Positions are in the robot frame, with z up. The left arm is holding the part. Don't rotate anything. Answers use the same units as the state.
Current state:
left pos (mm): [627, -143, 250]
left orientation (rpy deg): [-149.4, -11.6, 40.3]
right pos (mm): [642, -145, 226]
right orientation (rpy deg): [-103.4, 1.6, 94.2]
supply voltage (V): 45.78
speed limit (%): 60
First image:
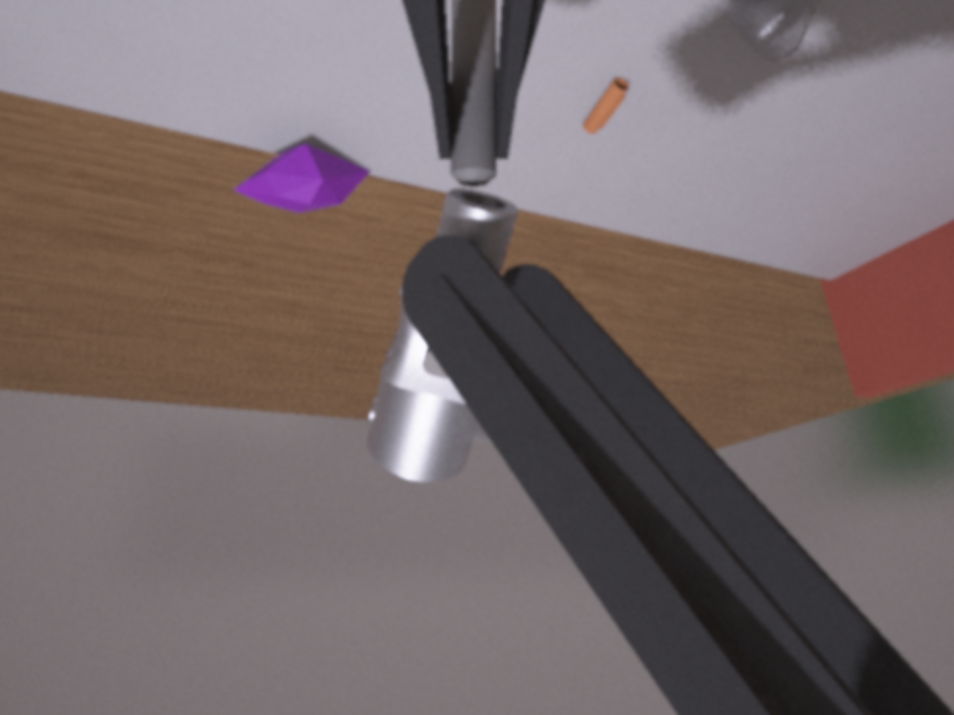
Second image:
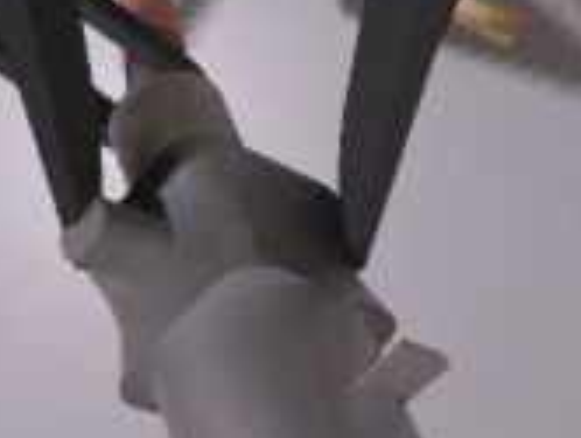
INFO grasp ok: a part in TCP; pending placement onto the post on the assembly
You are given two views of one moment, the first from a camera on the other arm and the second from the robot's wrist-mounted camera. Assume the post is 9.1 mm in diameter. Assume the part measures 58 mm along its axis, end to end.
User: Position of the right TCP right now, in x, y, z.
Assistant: [642, -145, 226]
